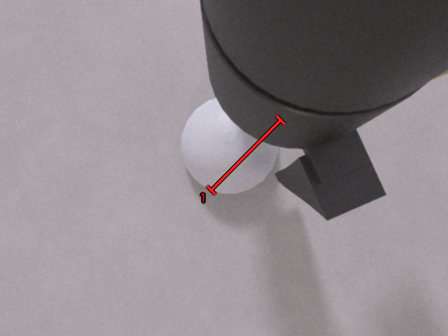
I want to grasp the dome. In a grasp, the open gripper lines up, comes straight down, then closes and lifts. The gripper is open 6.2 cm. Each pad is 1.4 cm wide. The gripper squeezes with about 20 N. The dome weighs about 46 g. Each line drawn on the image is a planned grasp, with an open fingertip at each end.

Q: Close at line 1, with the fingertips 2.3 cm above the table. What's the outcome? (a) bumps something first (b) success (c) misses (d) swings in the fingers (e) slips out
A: e
